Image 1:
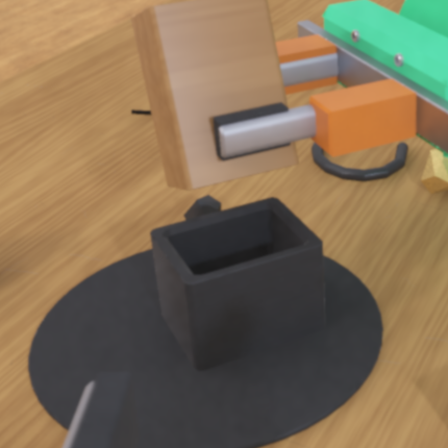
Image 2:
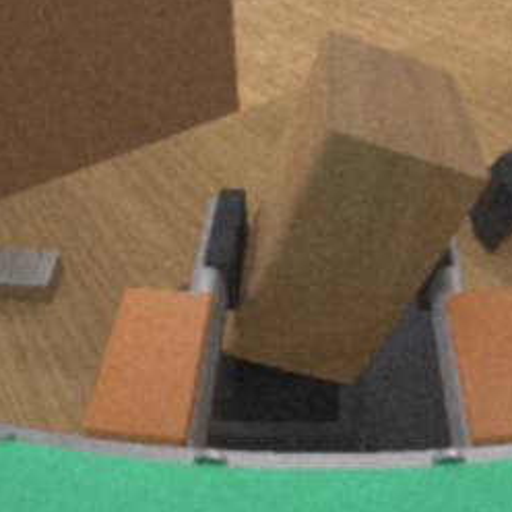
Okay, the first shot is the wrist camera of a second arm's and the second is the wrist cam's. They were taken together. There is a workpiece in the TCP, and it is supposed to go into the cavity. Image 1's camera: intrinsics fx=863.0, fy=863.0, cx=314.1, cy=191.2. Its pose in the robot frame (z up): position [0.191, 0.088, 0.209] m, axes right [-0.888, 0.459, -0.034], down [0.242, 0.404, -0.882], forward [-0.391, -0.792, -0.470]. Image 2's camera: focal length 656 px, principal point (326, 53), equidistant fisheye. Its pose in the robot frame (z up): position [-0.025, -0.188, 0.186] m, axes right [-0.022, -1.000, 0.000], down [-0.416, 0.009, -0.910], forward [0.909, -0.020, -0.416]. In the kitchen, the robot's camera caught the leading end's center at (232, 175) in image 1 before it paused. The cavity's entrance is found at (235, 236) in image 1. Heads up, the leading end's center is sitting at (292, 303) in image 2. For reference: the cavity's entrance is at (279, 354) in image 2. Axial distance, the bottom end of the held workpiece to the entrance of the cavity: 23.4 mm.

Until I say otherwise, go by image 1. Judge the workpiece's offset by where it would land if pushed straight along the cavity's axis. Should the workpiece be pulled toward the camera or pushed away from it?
pulled
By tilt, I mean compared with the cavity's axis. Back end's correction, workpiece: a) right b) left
a
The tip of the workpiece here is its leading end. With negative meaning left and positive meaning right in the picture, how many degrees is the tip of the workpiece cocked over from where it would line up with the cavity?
7°
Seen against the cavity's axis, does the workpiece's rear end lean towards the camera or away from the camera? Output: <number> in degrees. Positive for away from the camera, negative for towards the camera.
21
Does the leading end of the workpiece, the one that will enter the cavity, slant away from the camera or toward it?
toward
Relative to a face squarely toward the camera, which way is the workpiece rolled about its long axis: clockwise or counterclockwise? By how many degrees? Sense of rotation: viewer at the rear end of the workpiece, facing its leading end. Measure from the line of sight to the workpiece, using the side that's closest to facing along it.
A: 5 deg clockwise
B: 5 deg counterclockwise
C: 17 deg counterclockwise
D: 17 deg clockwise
C
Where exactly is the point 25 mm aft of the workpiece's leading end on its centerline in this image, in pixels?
(218, 109)
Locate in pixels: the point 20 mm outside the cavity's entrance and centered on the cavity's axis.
(230, 189)
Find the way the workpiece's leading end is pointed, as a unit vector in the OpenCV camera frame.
[0.19, 0.97, 0.14]
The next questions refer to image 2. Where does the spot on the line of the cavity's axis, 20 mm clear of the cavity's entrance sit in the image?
(276, 305)
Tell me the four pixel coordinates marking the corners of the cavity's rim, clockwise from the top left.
(227, 297), (337, 297), (343, 418), (212, 417)
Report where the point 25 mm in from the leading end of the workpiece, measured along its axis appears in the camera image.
(330, 234)
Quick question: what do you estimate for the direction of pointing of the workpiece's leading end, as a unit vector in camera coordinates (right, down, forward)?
[-0.37, 0.84, 0.39]
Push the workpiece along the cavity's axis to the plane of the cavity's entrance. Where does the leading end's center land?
(295, 361)
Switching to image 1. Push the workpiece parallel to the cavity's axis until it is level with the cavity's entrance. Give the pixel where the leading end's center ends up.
(237, 229)
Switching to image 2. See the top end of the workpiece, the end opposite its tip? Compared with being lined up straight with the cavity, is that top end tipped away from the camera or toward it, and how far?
Toward the camera, 2 degrees.
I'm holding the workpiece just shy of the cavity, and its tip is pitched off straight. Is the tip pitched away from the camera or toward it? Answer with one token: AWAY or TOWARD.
AWAY
